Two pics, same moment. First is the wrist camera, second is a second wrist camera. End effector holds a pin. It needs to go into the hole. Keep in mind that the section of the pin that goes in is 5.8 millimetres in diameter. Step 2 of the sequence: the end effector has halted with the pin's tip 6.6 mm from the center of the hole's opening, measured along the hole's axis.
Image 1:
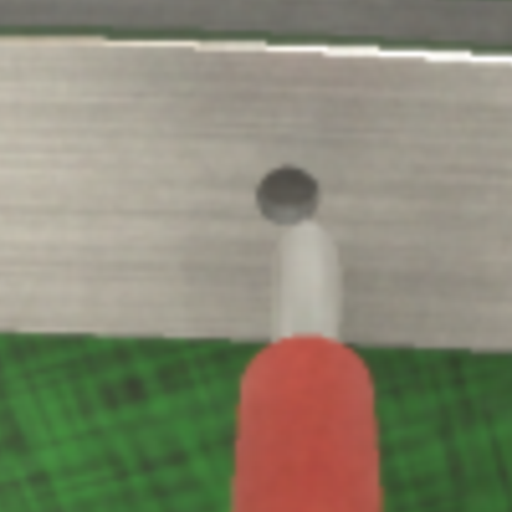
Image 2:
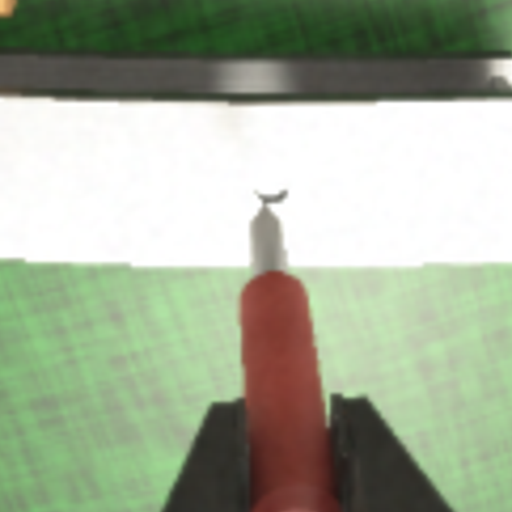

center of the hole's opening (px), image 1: (288, 196)
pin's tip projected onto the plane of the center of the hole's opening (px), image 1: (306, 196)
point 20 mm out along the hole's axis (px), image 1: (285, 278)
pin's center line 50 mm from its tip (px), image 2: (278, 350)
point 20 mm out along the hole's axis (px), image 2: (278, 238)
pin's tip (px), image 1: (306, 220)
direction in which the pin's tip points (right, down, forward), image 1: [0.00, -0.50, 0.86]
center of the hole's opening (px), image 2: (272, 189)
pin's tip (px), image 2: (263, 205)
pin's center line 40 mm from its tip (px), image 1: (306, 424)
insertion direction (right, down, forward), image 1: [0.00, -0.50, 0.87]
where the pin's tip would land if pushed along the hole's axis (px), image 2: (261, 190)
